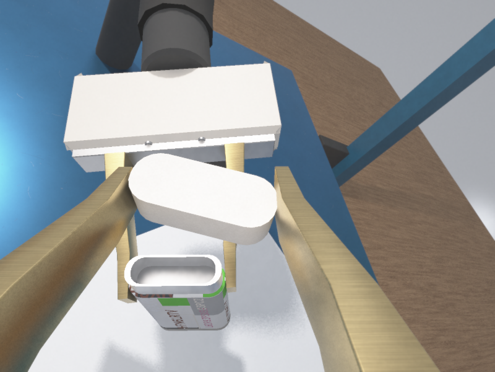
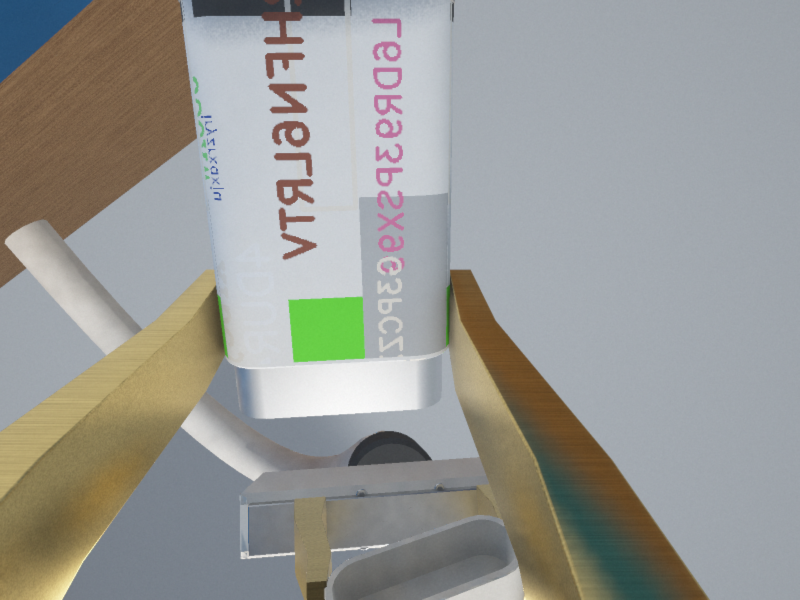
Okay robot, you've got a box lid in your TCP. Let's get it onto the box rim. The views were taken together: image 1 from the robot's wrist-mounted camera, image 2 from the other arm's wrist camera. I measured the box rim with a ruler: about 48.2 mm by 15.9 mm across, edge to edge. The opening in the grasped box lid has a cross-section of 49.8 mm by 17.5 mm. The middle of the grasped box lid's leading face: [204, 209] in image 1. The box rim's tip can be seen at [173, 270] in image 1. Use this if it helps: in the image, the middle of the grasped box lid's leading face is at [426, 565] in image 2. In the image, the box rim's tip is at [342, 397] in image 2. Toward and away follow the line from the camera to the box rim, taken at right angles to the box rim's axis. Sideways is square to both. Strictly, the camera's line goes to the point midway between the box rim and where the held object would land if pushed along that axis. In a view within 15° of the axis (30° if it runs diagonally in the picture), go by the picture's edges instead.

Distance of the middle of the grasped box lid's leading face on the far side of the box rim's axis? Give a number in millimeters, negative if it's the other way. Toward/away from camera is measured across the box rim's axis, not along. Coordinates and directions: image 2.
-5.8
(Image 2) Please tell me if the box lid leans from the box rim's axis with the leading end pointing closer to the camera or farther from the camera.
closer
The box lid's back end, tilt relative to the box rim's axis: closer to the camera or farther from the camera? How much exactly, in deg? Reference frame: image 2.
farther, 3 deg
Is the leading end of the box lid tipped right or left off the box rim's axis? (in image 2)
left
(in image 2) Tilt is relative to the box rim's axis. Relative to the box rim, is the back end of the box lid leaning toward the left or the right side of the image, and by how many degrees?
Toward the right side, 5 degrees
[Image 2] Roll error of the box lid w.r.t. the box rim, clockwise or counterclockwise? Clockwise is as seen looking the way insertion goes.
clockwise
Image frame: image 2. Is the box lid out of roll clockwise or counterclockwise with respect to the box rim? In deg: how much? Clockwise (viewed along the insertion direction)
clockwise, 14 deg
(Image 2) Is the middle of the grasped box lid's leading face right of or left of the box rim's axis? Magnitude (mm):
right, 19.9 mm
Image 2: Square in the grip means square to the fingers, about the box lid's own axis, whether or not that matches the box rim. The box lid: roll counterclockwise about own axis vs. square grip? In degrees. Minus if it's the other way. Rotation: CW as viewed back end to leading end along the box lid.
-14
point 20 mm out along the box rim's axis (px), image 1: [165, 253]
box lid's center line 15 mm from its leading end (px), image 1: [203, 189]
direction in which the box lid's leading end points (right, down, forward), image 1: [-0.09, 0.53, 0.84]
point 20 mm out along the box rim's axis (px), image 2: [346, 467]
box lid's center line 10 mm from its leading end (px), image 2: [429, 593]
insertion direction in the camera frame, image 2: [-0.02, -0.95, -0.31]
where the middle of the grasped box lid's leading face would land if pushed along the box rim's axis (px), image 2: [426, 406]
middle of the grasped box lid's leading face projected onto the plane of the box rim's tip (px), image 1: [213, 257]
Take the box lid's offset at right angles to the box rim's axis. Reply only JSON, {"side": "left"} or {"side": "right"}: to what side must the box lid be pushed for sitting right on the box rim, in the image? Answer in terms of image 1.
{"side": "left"}
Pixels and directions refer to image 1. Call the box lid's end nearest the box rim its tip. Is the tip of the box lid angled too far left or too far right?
Too far left
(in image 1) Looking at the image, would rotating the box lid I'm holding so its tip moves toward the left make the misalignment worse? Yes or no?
Yes
